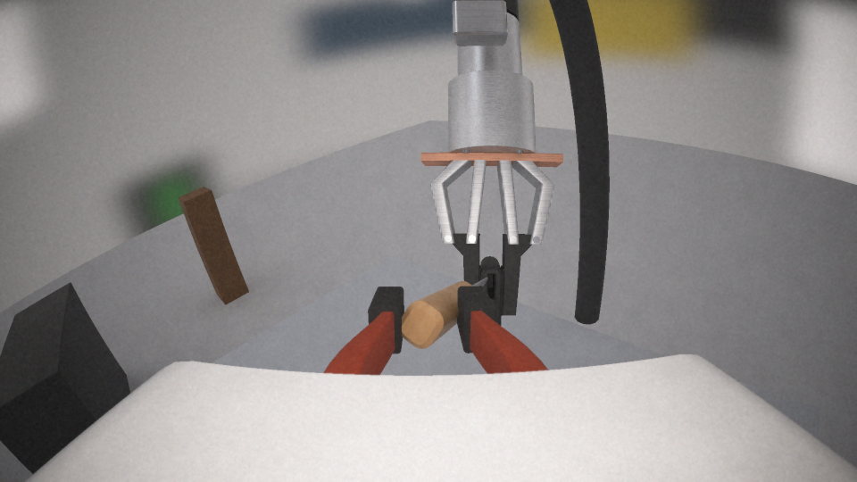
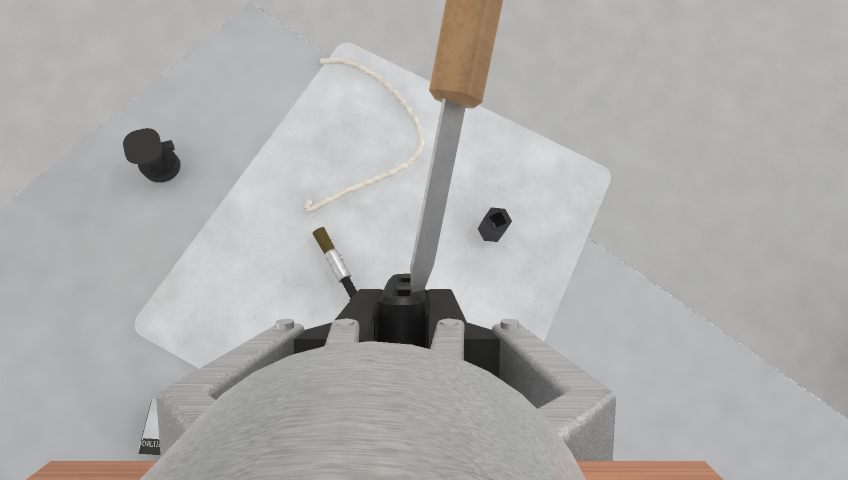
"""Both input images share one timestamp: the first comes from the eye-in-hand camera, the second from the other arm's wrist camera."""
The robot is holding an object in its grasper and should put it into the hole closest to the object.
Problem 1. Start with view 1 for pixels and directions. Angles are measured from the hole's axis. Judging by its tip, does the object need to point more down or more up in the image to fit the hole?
up
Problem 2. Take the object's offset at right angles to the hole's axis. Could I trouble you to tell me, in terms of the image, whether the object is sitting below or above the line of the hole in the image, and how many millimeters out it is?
Above, 2 mm
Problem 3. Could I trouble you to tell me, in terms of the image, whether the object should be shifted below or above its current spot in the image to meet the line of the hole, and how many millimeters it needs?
Below, 2 mm
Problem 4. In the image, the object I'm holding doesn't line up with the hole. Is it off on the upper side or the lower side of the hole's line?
upper
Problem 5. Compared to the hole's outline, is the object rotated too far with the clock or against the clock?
with
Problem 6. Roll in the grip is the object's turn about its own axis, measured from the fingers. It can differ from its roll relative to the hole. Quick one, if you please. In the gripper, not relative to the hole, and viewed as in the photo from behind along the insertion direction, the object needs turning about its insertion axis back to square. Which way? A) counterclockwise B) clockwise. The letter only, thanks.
A
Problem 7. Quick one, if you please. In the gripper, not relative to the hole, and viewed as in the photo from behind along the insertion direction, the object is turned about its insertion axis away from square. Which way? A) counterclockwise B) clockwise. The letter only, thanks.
B
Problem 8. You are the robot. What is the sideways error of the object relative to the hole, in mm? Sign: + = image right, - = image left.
-4 mm
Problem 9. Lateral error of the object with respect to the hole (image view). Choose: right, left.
Left
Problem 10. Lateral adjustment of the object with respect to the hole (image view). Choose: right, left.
Right
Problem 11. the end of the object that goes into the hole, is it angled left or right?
right
